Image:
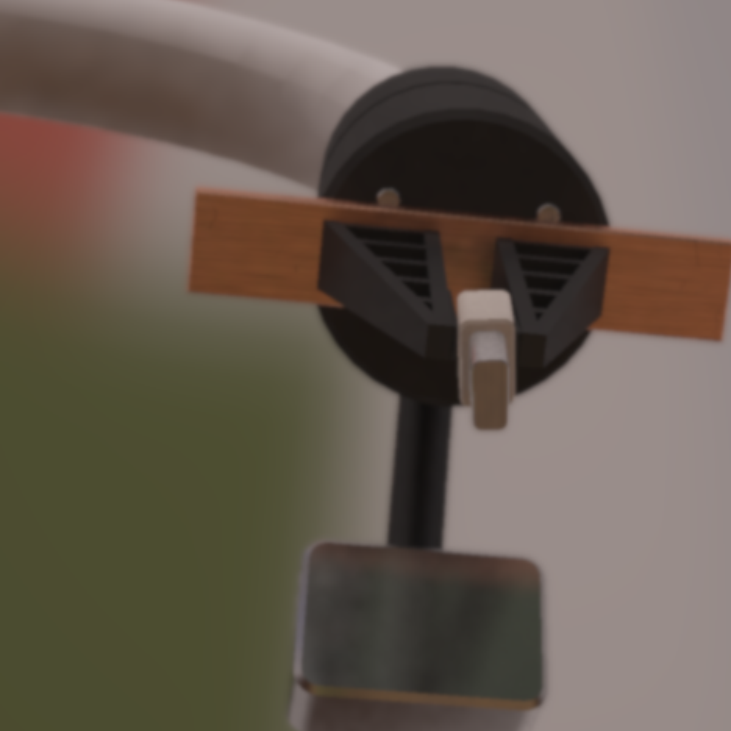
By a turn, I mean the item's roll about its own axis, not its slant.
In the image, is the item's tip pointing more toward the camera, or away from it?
Toward

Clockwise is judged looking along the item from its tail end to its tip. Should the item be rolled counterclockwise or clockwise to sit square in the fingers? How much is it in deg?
Counterclockwise, 7 deg

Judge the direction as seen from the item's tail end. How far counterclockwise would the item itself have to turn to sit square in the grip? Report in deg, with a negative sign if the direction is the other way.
7

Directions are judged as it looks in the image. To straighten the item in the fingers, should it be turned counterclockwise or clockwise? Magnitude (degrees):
Clockwise, 7 deg

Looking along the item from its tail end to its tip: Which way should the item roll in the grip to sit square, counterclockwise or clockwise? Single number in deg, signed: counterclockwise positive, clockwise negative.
7
